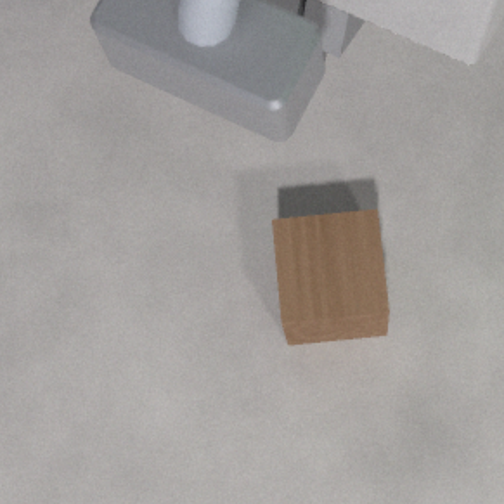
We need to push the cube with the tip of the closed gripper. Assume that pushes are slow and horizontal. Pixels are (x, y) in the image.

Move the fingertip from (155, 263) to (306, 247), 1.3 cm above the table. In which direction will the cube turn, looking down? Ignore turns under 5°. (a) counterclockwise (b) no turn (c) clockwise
c
